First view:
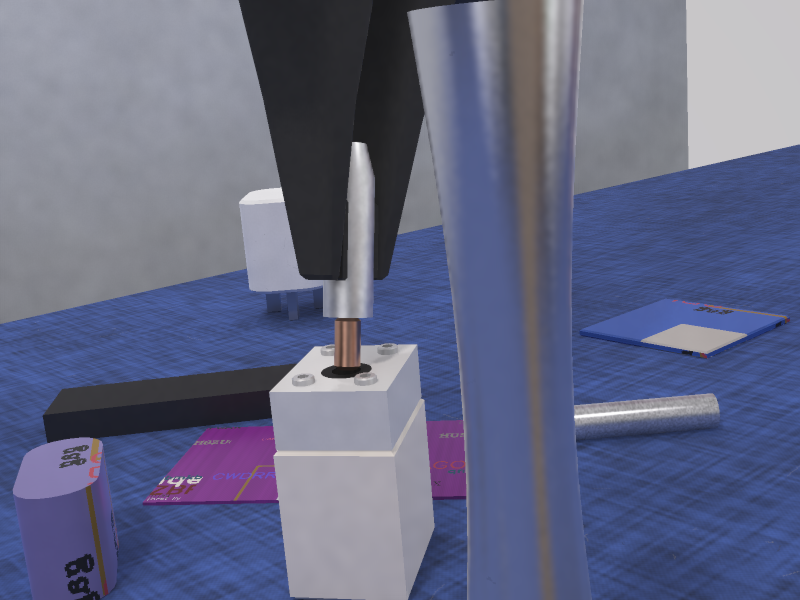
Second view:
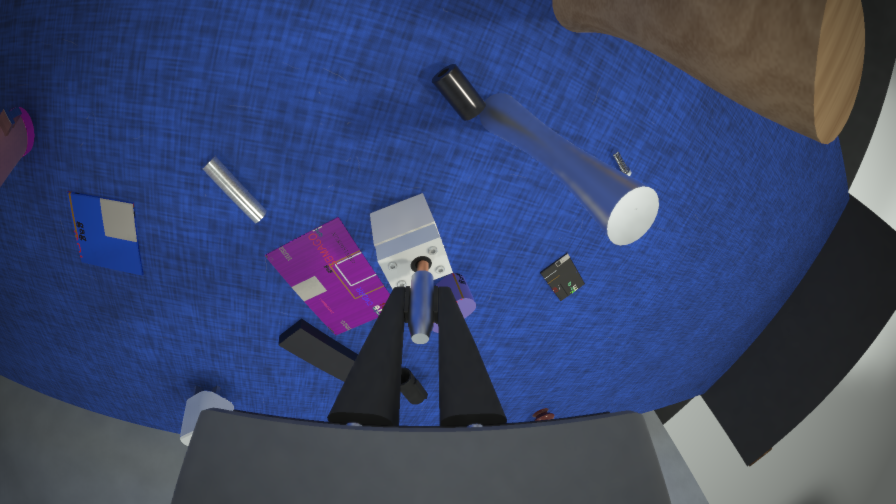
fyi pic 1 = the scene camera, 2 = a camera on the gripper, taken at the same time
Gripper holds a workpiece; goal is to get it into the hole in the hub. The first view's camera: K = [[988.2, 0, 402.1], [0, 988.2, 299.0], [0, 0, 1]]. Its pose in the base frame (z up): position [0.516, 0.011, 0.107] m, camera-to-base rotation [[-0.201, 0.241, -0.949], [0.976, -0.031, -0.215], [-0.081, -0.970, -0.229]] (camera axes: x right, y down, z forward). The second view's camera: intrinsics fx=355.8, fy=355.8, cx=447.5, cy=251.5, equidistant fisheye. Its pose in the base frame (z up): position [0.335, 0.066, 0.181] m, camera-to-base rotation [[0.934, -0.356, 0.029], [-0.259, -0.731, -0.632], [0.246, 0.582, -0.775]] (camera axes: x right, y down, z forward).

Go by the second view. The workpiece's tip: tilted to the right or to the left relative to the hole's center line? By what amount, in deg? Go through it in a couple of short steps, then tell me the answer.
Tip at [423, 263]
30 mm back along its center line: [421, 308]
If it were straight, that would be at [436, 306]
The difference has a component of 15.3 px to the left
At about 2.35 px/mm, that's 15.3 / 2.35 = 6.5 mm
Its back end leans asin(6.5 / 30) = 13° that way, so its tip points to the right
Answer: right, 13 degrees
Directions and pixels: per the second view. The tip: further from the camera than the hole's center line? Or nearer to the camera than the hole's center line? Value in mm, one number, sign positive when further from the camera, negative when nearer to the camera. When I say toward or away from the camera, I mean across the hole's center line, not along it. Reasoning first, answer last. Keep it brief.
The second view: tip at [423, 263], hole at [421, 264]
The first view: tip at [347, 369], hole at [346, 370]
Let g be the gap along the axis, d the offset away from the second view's camera, and s the offset to the right in the second view
s ≈ 1.0 mm
In the second view it looks -0.1 mm out along the axis: 0.64 g + 0.77 d = -0.1
In the first view it looks 0.2 mm out along the axis: 0.96 g + 0.11 d - 0.27 s = 0.2
Solving: g = 0.6 mm, d = -0.6 mm
Answer: -0.6
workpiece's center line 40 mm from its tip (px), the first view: [349, 176]
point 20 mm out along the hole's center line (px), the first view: [337, 277]
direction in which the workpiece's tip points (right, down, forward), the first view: [-0.02, 1.00, 0.03]
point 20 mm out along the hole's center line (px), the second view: [429, 291]
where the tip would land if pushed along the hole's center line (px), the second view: [422, 263]
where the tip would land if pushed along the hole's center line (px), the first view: [347, 372]
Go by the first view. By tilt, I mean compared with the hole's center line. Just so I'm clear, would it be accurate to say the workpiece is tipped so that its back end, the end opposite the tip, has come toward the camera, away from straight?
No
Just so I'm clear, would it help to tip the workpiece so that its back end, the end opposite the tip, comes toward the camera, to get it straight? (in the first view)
Yes
